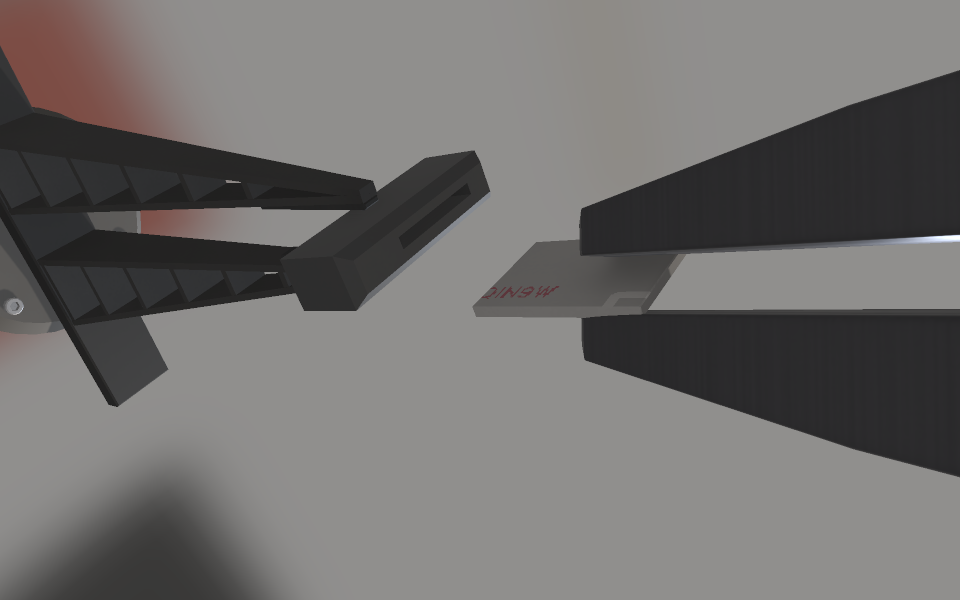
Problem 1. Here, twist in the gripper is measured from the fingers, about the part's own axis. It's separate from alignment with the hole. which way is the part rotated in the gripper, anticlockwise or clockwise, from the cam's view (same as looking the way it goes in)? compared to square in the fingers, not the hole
anticlockwise

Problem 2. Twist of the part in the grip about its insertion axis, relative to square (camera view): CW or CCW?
CCW

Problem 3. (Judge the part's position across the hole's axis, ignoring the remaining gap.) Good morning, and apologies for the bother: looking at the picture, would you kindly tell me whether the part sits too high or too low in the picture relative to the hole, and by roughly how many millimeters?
Too low, by 12.9 mm

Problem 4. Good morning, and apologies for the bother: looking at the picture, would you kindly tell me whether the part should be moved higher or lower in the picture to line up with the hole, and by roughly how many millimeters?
Higher, by 12.9 mm

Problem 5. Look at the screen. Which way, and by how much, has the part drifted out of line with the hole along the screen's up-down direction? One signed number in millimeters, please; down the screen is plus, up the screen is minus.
+12.9 mm
